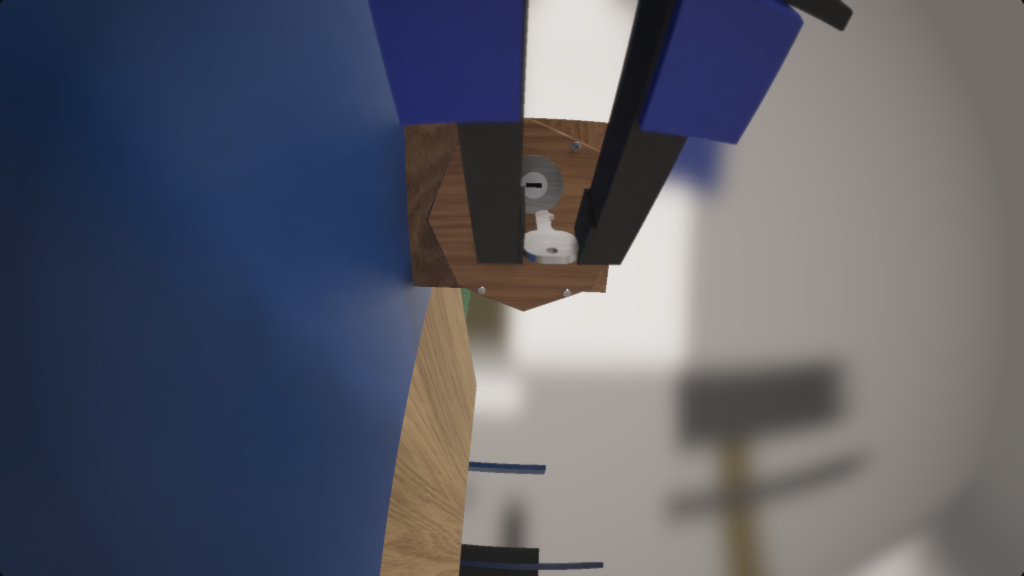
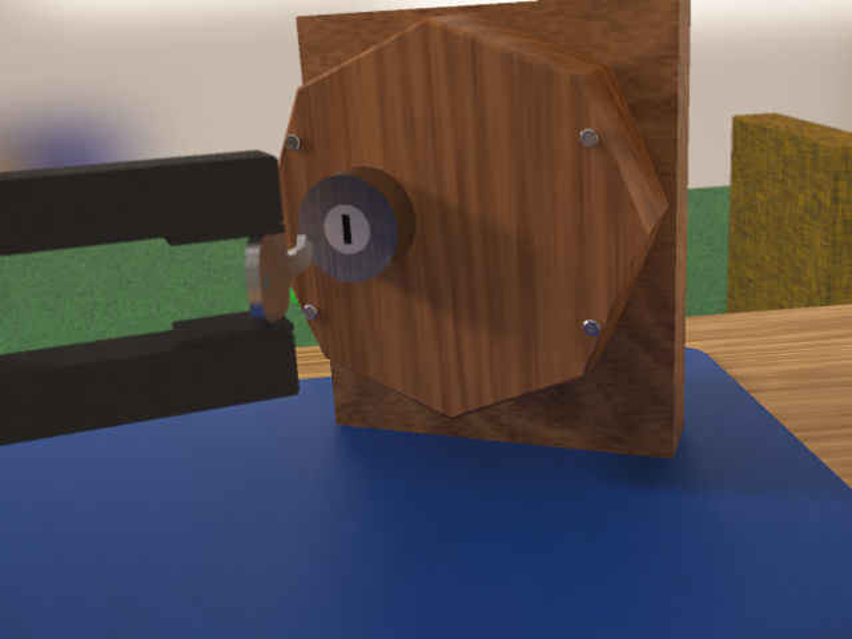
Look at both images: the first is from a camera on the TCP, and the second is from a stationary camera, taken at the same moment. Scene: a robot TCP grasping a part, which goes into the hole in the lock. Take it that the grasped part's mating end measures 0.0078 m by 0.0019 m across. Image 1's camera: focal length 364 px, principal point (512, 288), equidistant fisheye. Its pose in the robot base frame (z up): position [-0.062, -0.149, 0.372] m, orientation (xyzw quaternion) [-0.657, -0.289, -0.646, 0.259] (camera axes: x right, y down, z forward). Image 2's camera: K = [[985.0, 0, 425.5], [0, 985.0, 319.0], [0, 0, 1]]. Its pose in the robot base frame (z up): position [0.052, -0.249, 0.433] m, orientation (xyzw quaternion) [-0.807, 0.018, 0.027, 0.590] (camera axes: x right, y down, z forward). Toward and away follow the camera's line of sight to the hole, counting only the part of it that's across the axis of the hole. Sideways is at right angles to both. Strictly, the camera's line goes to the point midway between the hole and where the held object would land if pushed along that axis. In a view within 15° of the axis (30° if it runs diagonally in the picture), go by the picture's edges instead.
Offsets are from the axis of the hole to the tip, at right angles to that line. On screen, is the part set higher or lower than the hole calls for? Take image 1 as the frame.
lower

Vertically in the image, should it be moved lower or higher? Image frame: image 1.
Higher

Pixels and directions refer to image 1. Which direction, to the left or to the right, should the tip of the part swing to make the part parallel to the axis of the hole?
right

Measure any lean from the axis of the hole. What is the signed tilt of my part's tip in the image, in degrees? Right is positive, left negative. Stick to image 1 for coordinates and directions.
-2°

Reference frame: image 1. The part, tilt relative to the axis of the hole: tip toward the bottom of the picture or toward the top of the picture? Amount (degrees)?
12° up

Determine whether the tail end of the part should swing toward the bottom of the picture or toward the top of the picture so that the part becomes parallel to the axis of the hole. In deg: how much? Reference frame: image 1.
12° up

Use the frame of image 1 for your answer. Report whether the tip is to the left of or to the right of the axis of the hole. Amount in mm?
3.8 mm right

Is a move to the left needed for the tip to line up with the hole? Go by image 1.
yes
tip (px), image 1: (544, 212)
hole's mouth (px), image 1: (533, 185)
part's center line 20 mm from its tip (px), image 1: (548, 233)
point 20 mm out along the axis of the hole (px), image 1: (534, 190)
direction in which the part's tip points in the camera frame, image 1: [0.00, -0.57, 0.82]
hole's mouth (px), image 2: (346, 229)
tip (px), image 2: (308, 246)
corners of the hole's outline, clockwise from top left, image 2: (341, 214), (349, 214), (352, 244), (344, 244)
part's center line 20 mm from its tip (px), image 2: (283, 265)
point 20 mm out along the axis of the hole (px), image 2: (313, 247)
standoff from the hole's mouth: 34.8 mm
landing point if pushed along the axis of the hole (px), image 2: (368, 215)
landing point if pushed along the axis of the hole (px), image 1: (541, 198)
